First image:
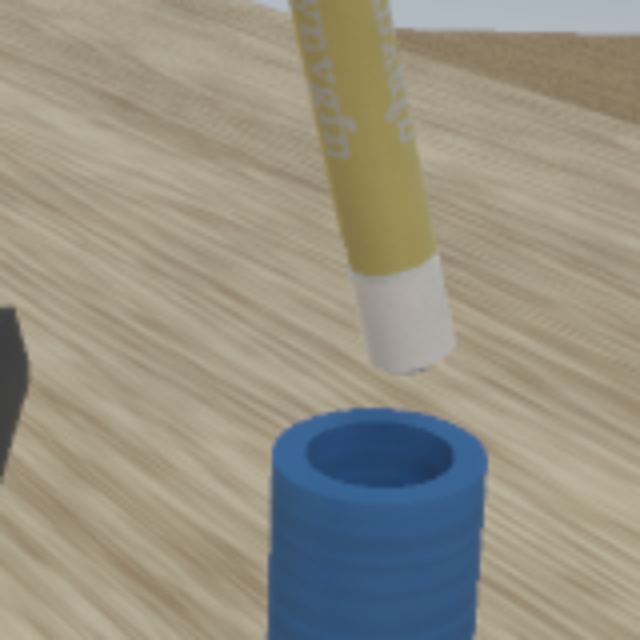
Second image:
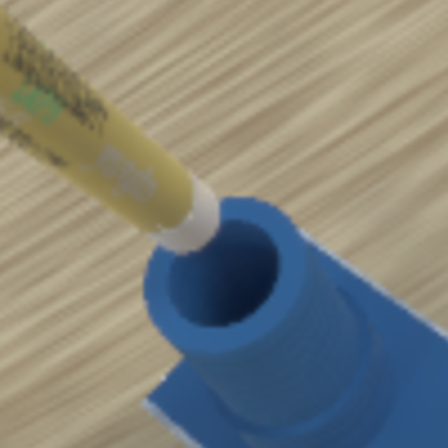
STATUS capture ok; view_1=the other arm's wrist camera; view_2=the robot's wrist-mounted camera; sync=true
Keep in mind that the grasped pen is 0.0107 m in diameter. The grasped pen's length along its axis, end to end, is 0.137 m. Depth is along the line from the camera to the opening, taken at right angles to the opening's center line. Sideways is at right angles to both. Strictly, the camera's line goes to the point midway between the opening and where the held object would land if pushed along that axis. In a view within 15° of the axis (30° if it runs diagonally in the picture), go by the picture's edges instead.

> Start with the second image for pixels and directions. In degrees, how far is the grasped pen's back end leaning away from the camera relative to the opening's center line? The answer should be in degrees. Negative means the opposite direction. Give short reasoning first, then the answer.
Leading end at [187, 218]
50 mm back along its center line: [61, 120]
If it were straight, that would be at [42, 32]
The difference has a component of 72.1 px toward the camera
At about 6.25 px/mm, that's 72.1 / 6.25 = 11.5 mm
Its back end leans asin(11.5 / 50) = 13° that way, so its leading end points away from the camera
=> -13

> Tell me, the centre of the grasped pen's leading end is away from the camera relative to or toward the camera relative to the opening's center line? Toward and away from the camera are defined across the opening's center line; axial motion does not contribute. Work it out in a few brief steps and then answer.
The second image: leading end at [187, 218], opening at [223, 273]
The first image: leading end at [412, 355], opening at [380, 453]
Let g be the gap along the axis, d the offset away from the second image's camera, and s the offset to the right in the second image
s ≈ 0.7 mm
In the second image it looks 9.7 mm out along the axis: 0.53 g + 0.85 d = 9.7
In the first image it looks 11.8 mm out along the axis: 0.9 g + 0.32 d - 0.31 s = 11.8
Solving: g = 11.9 mm, d = 4.0 mm
=> away
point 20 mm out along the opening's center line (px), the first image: [388, 300]
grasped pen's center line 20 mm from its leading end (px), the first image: [381, 206]
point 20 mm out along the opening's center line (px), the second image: [177, 214]
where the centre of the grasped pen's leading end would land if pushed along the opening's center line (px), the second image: [213, 253]
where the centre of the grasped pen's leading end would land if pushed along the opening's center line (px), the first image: [407, 446]
